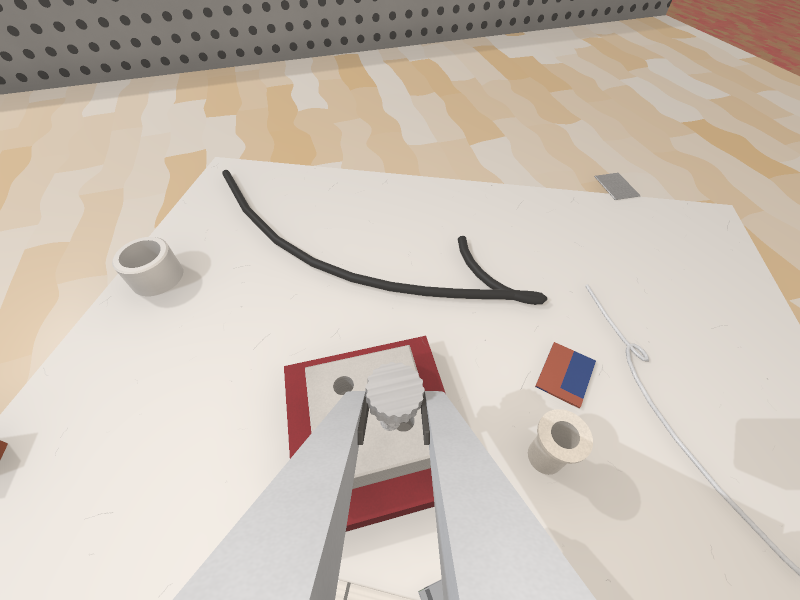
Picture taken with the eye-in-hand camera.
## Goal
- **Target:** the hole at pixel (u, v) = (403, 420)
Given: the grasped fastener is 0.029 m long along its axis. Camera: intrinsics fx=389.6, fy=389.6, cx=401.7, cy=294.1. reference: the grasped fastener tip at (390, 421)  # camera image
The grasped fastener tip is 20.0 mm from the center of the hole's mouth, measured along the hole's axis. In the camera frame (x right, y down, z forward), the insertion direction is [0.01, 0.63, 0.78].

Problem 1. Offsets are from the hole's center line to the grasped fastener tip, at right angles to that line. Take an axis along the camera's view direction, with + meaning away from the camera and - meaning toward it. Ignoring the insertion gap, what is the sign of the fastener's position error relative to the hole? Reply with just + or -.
-
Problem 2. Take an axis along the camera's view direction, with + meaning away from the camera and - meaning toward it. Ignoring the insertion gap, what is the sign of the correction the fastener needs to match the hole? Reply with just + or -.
+
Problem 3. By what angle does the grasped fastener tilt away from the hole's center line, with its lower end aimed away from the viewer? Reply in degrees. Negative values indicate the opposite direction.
0
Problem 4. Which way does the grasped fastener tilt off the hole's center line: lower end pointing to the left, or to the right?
left
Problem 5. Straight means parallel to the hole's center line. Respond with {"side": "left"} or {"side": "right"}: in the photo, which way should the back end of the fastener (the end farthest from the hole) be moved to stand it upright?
{"side": "left"}
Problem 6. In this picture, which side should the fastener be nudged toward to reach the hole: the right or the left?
It should be nudged toward the right.
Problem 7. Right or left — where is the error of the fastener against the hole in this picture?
Left
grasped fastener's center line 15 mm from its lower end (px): (392, 405)
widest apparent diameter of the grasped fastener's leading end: 20 px
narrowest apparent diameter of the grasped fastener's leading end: 20 px
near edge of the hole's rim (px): (404, 431)
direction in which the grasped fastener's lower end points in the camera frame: [-0.08, 0.62, 0.78]
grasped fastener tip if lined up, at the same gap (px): (403, 401)
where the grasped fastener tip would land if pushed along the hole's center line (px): (391, 438)
